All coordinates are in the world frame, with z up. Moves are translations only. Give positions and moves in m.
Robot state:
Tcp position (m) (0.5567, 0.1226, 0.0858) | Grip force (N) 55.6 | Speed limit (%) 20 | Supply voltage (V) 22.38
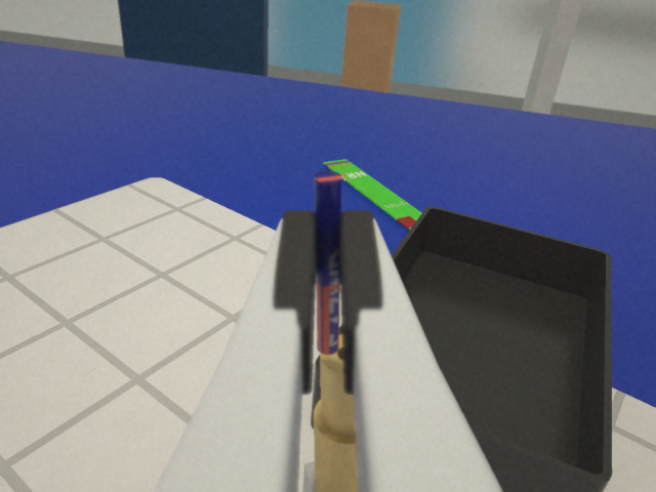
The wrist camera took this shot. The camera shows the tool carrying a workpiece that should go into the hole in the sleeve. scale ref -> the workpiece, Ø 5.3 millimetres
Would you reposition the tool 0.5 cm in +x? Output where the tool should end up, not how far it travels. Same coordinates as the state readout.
(0.5617, 0.1226, 0.0858)
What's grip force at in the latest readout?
55.6 N
